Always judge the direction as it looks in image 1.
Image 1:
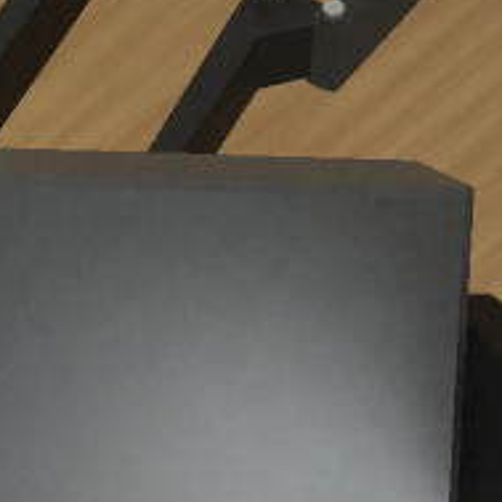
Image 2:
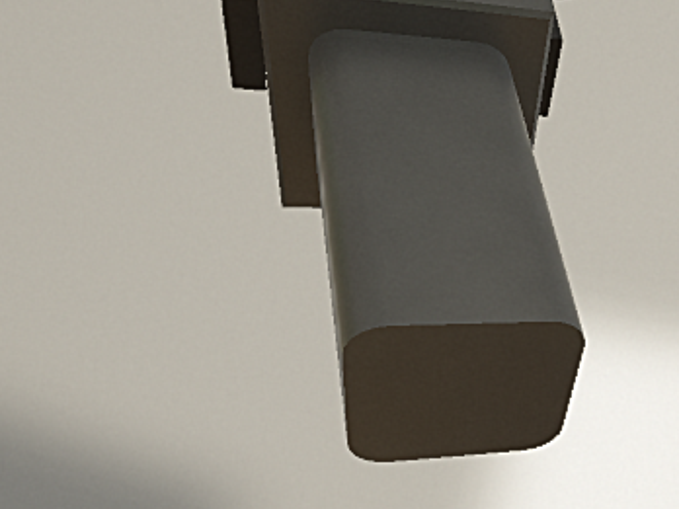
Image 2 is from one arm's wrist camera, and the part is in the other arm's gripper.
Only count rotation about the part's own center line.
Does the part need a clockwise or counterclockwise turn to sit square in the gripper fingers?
Counterclockwise
